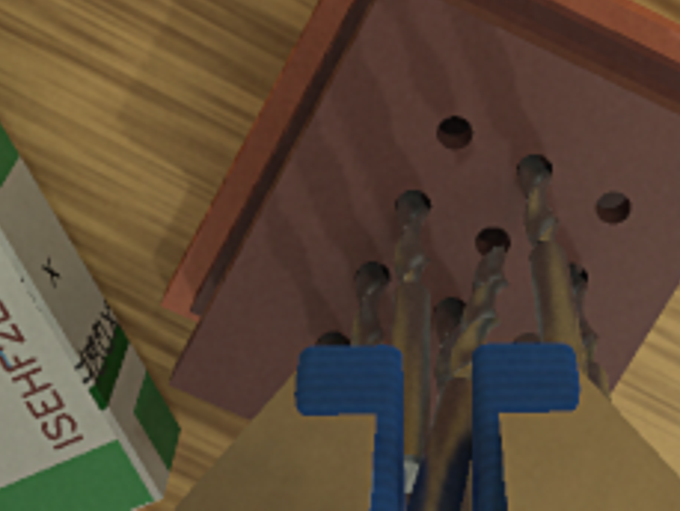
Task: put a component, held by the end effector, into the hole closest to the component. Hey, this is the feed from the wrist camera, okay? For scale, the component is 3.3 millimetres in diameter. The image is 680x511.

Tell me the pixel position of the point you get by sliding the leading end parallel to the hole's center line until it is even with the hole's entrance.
x=493, y=222

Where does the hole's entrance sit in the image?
x=492, y=242

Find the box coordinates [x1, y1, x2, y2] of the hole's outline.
[474, 226, 510, 258]

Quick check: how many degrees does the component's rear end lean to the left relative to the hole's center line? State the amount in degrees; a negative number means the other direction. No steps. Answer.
7

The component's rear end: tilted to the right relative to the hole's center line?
No

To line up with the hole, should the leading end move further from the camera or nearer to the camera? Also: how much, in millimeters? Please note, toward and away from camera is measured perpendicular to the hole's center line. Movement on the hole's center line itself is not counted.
2 mm further

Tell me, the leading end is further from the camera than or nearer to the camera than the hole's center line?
Nearer

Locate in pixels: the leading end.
x=496, y=261

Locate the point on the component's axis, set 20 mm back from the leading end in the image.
x=472, y=356

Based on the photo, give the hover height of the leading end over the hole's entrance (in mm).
7

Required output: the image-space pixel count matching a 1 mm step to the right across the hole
10.3

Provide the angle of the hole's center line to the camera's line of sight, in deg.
32

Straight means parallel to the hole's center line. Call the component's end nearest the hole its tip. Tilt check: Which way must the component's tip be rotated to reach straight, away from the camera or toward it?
The tip must be rotated 12° toward the camera.

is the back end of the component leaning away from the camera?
no

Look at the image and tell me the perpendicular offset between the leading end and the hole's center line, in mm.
2
